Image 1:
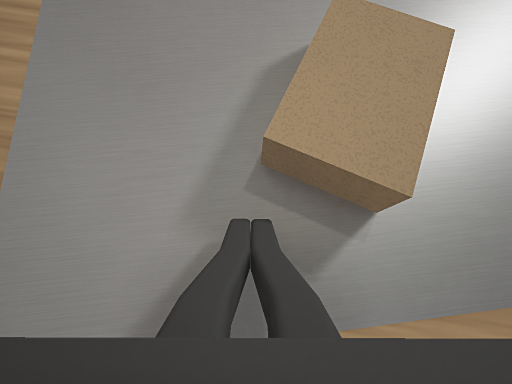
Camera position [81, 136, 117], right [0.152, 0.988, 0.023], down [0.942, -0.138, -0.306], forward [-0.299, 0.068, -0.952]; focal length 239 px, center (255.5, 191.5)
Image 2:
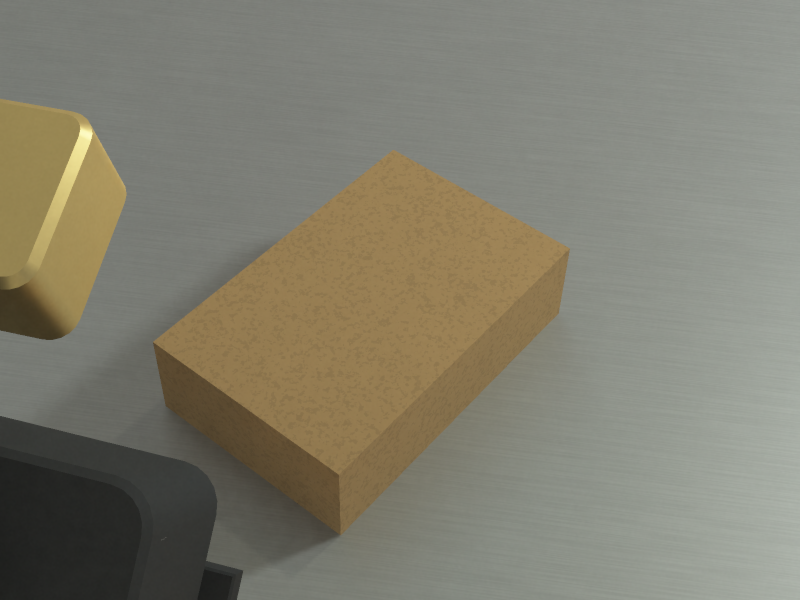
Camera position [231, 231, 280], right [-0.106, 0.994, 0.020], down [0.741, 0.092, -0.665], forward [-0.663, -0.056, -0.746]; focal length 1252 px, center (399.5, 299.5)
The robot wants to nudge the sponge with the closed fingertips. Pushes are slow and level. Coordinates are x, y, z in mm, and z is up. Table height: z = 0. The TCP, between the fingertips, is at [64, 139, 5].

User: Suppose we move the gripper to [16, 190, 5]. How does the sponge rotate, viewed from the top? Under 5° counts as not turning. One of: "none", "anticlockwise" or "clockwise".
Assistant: none

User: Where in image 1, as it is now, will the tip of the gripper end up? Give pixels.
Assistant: [331, 129]

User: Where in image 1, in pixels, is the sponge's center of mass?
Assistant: [356, 97]
